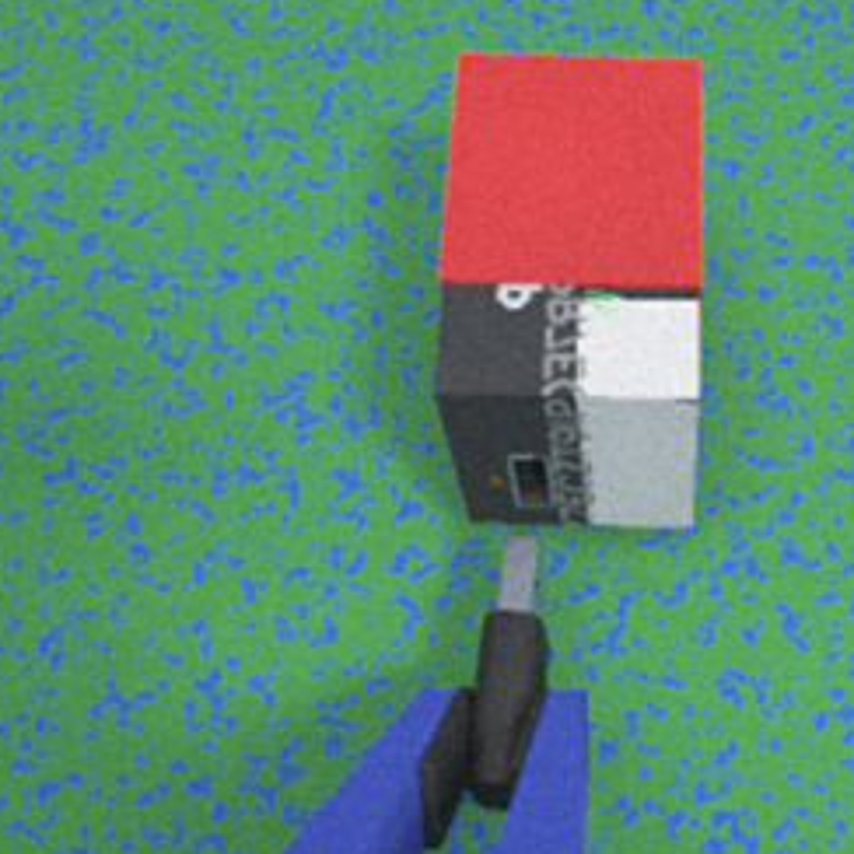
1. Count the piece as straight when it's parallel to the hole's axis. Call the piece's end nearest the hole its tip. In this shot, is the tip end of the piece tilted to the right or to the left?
It's tilted to the right.
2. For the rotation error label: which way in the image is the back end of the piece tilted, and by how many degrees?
Left, 3.8°
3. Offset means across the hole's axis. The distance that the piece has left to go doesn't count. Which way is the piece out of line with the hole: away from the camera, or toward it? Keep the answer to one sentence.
It is out of line away from the camera.
